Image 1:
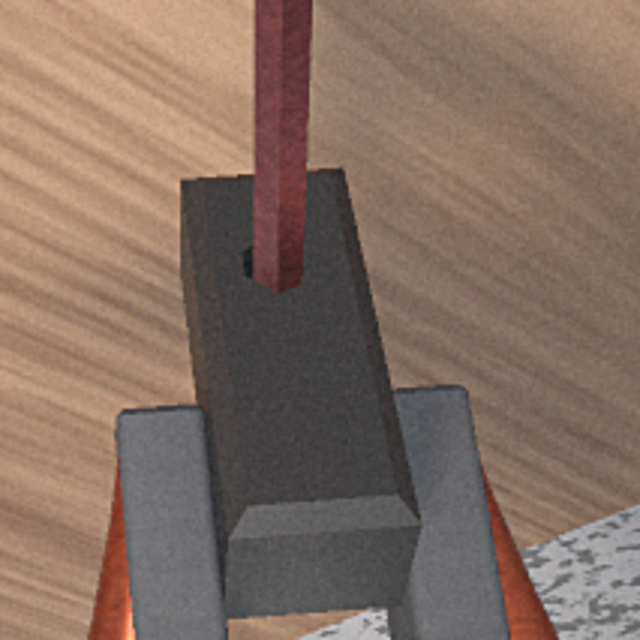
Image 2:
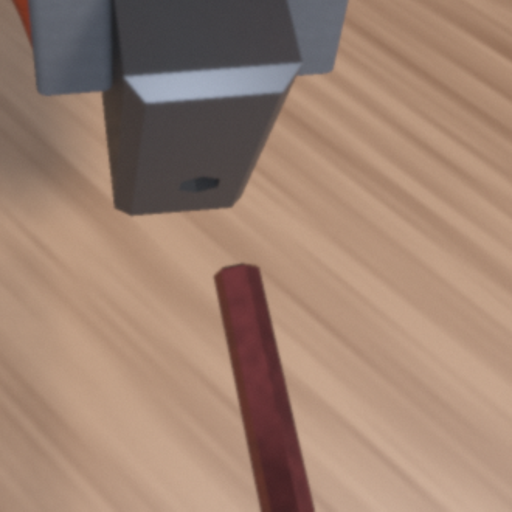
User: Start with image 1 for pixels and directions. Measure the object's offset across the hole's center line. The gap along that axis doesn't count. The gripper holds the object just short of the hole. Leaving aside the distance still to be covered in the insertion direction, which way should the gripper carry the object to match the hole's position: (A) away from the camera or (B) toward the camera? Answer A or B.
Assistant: A
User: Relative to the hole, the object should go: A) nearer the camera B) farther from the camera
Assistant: B
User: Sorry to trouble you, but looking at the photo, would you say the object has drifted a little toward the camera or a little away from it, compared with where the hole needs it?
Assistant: toward
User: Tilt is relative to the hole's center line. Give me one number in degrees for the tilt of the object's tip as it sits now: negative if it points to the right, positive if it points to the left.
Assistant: -2°
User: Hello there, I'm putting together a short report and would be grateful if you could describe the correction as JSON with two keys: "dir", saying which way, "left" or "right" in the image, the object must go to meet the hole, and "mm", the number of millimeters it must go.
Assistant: {"dir": "left", "mm": 0.9}
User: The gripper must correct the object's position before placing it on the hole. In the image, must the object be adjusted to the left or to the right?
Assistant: To the left
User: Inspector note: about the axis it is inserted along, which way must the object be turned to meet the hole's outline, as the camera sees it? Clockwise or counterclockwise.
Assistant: counterclockwise
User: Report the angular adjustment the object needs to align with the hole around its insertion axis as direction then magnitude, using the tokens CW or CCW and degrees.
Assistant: CCW 12
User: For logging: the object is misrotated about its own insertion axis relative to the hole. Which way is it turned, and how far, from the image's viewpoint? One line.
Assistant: clockwise 12 degrees
